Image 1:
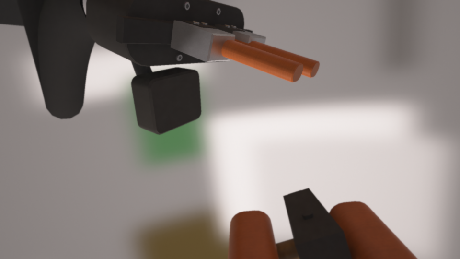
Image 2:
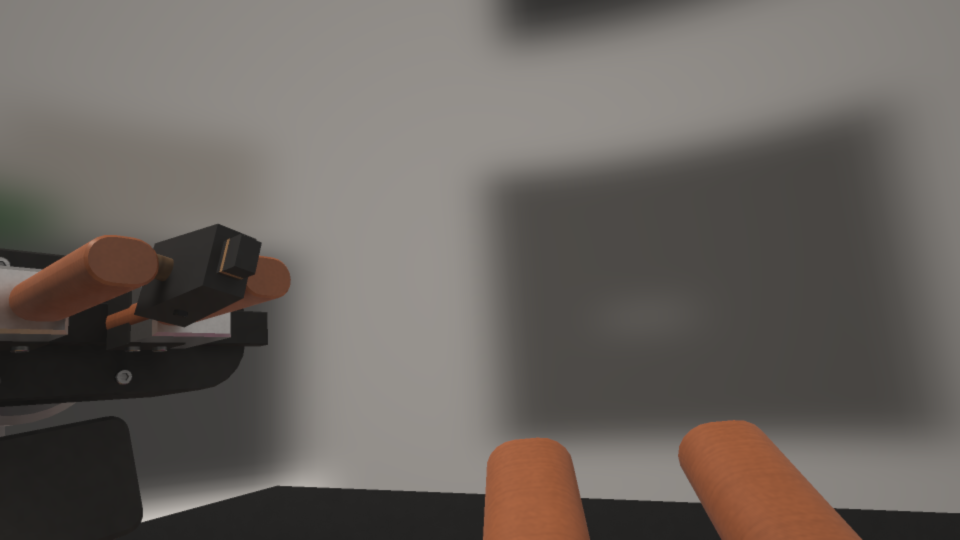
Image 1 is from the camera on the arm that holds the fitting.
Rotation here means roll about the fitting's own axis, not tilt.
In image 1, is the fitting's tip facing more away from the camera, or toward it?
Away
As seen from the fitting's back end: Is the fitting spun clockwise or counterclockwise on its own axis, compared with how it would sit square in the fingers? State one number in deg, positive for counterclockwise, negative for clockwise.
13
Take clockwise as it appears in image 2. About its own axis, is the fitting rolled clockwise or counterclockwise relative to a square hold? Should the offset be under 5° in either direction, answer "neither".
Clockwise
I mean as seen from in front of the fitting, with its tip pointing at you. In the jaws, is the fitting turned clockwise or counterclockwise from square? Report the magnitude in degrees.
Clockwise, 13°
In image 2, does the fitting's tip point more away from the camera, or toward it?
Toward
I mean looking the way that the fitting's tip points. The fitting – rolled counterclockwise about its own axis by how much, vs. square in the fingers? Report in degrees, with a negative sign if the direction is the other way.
13
